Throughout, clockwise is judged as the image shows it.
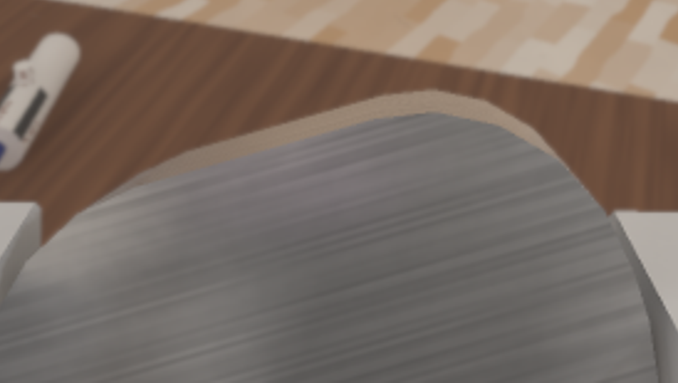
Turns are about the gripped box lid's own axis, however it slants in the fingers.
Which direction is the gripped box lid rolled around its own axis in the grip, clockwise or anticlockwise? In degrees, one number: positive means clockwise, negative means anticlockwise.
-17
